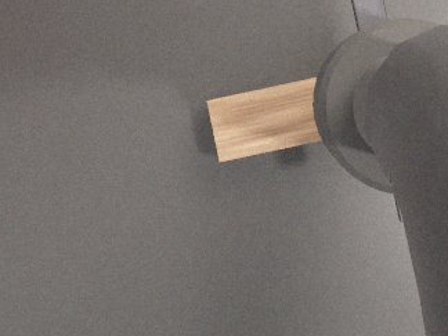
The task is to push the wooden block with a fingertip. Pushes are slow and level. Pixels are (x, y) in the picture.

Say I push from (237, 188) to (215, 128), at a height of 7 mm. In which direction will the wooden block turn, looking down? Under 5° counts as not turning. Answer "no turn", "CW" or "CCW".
CW
